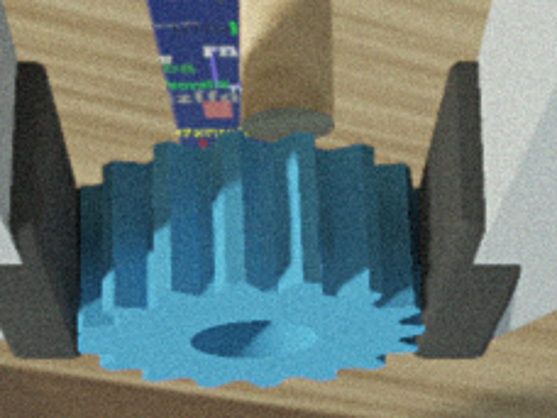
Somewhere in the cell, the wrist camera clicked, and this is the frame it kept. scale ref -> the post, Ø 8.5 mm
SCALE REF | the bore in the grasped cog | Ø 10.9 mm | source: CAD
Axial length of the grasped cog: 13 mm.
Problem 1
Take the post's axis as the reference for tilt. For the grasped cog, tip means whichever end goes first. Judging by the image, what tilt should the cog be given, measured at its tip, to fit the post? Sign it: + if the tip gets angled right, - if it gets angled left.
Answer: 2°
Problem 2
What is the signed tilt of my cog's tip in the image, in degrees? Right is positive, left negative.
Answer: -2°
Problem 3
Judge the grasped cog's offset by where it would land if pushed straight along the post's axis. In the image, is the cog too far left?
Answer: Yes
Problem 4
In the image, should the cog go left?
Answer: No
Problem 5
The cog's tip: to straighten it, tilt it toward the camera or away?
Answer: Toward, by 2°.
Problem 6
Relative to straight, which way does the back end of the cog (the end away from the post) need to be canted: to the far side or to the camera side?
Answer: Far side
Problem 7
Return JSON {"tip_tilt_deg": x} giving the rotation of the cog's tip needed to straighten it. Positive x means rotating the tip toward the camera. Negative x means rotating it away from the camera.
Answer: {"tip_tilt_deg": 2}
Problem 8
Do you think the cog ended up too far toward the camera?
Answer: Yes
